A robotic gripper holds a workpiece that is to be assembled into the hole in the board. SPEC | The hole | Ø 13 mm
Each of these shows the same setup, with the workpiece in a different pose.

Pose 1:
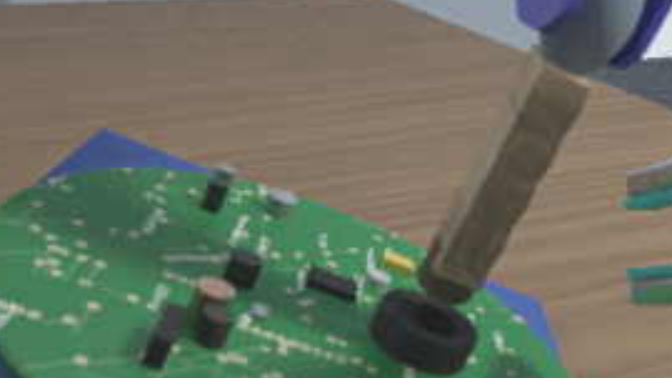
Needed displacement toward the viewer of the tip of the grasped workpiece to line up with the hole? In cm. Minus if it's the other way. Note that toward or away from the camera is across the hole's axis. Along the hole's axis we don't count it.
-0.3
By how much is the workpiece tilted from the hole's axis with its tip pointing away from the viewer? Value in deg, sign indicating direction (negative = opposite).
5
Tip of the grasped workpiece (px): [442, 287]
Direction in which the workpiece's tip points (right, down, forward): [-0.46, 0.78, 0.41]

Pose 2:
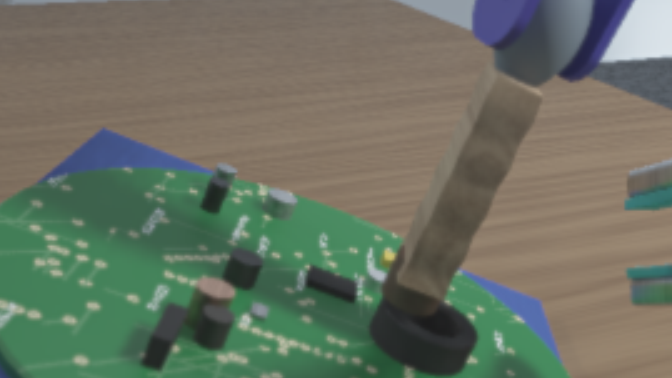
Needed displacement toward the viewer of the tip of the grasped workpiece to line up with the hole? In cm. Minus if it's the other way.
-0.2
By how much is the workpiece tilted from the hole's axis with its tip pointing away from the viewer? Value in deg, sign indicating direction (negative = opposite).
0
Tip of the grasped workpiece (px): [407, 300]
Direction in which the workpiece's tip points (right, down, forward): [-0.45, 0.83, 0.34]

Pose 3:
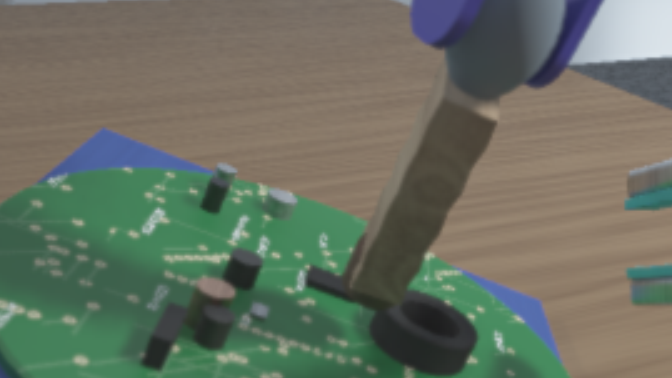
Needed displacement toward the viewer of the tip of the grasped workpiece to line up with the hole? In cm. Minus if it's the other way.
-0.9
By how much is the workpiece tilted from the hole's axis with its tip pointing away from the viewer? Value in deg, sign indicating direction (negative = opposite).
20
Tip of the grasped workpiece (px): [371, 287]
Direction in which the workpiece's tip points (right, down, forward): [-0.44, 0.63, 0.64]

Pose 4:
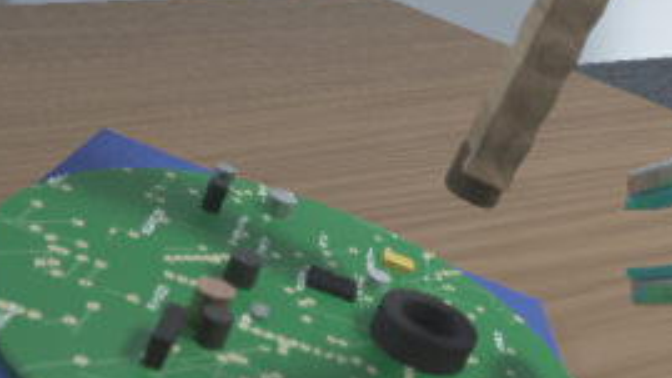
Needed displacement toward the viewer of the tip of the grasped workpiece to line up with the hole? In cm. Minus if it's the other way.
1.1
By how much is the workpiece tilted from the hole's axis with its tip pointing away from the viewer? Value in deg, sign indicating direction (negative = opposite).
2
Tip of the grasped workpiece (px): [469, 194]
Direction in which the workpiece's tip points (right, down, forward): [-0.47, 0.81, 0.36]

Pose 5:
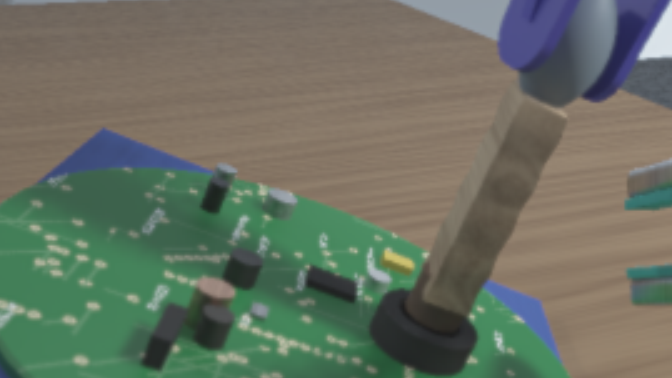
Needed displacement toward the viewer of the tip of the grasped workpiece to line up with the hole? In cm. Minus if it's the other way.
0.0
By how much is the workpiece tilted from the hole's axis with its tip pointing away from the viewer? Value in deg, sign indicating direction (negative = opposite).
0
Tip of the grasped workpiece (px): [431, 315]
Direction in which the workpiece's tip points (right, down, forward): [-0.45, 0.83, 0.34]

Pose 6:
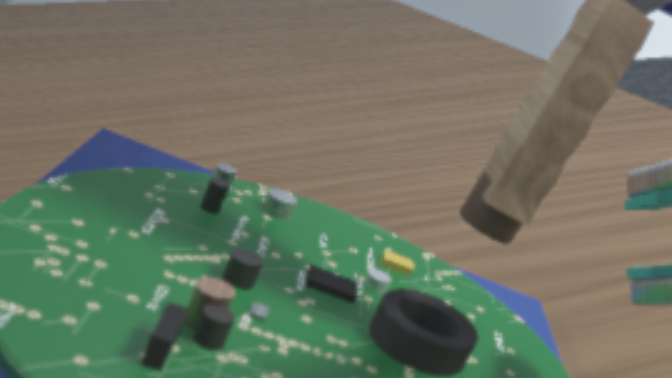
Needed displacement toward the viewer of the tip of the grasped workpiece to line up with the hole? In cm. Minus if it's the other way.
0.1
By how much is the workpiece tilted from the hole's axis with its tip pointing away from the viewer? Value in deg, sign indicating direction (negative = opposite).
-4
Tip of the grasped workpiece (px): [484, 227]
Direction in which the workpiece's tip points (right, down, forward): [-0.53, 0.81, 0.26]

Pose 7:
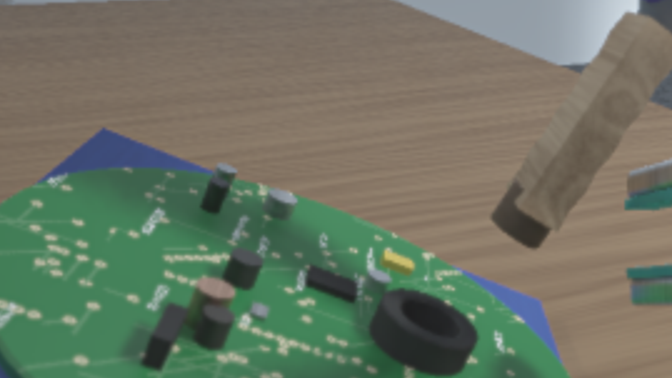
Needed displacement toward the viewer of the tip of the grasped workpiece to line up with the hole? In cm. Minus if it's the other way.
0.9
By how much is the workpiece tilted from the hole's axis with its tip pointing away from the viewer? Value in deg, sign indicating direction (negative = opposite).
-6
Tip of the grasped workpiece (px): [513, 233]
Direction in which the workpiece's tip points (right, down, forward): [-0.56, 0.79, 0.23]

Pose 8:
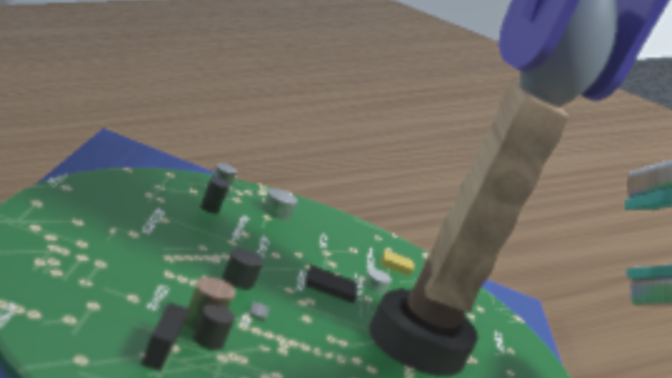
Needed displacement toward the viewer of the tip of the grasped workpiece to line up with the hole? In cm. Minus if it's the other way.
0.2
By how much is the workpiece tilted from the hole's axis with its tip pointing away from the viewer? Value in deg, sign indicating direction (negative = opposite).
0
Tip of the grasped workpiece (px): [433, 312]
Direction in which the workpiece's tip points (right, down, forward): [-0.45, 0.83, 0.34]
